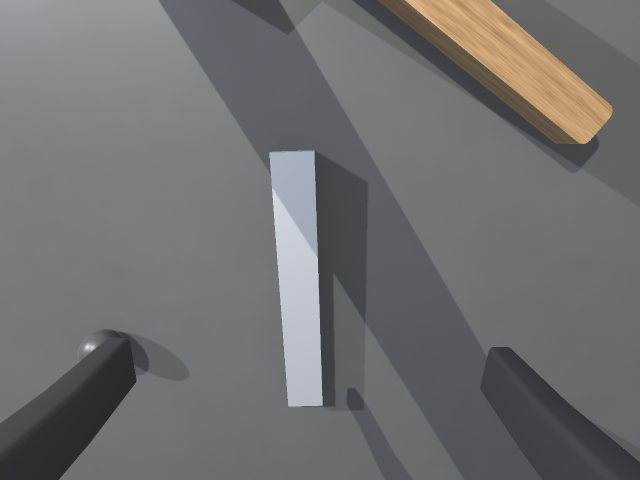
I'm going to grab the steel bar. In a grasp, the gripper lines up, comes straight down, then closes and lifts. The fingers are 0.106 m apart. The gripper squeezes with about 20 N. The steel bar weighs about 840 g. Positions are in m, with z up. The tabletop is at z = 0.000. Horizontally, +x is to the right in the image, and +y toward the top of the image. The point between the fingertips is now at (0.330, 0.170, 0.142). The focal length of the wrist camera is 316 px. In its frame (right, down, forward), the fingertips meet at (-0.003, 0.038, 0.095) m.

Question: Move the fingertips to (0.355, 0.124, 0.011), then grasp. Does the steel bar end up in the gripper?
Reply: Yes
